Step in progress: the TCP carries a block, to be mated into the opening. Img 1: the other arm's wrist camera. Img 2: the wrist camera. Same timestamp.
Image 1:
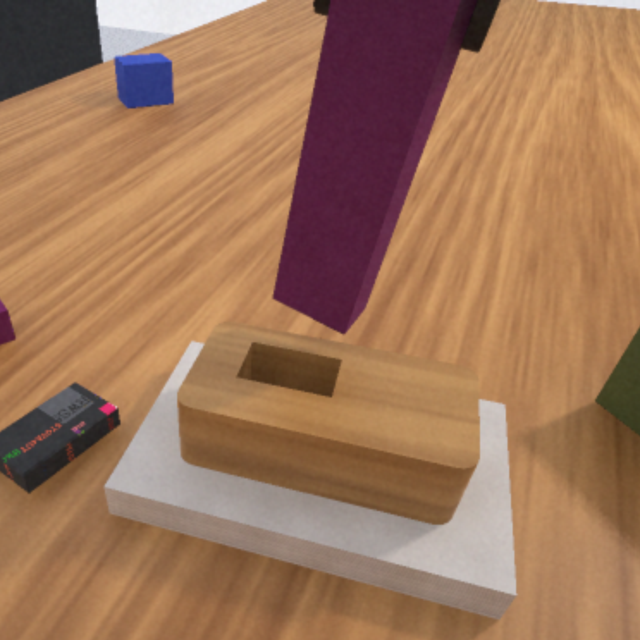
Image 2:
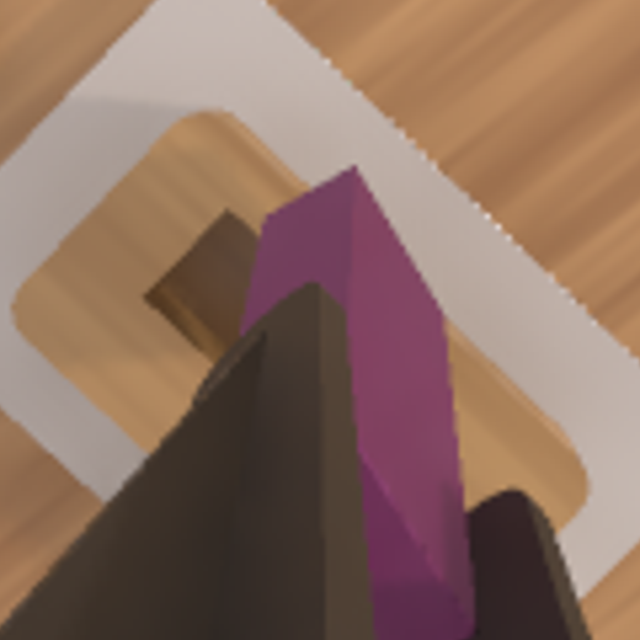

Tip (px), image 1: [318, 304]
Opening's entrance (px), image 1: [290, 368]
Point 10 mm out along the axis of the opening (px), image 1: [293, 337]
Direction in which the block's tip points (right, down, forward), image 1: [-0.09, 0.61, 0.79]
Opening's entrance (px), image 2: [255, 319]
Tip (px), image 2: [354, 263]
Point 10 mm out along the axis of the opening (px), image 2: [251, 330]
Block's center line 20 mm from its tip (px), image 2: [353, 312]
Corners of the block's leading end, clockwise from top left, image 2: [264, 215], [354, 163], [443, 311], [354, 360]
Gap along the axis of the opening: 11.2 mm
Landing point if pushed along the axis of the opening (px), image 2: [355, 254]
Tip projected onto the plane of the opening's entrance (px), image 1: [313, 338]

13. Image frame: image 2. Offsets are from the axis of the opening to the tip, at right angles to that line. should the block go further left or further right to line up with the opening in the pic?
further left

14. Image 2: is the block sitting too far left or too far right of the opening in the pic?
too far right

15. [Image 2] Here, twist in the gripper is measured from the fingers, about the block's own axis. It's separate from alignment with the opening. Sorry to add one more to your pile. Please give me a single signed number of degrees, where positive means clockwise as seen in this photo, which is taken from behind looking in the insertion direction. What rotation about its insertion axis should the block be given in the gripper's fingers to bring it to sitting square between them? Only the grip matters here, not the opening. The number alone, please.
-13

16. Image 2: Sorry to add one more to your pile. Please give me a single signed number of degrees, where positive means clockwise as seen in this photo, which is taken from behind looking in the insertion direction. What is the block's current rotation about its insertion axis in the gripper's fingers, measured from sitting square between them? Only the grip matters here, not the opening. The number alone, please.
13

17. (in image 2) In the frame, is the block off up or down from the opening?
up

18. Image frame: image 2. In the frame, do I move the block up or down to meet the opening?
down

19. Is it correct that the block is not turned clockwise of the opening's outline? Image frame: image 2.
No

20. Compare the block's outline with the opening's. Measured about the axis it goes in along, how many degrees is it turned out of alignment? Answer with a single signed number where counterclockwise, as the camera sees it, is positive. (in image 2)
-16 degrees

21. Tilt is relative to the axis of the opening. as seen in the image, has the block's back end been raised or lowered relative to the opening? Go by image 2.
it's been lowered.

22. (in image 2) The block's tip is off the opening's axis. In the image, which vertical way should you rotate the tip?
Down
